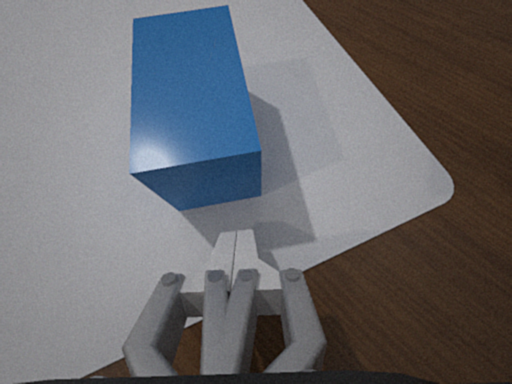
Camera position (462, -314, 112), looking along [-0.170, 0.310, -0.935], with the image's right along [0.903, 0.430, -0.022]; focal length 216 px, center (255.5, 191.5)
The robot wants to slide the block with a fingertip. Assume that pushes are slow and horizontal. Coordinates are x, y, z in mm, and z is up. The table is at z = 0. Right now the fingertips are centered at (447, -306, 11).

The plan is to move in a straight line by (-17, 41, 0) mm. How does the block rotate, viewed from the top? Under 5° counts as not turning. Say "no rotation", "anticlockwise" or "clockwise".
anticlockwise
